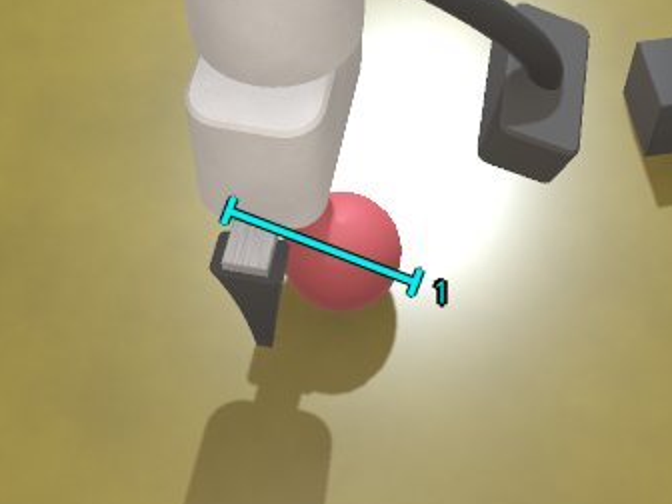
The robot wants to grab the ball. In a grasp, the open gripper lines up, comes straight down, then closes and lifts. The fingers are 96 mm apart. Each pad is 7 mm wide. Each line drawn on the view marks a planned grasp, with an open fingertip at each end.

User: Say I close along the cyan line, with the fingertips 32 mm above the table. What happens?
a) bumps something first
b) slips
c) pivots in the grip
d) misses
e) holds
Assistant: e
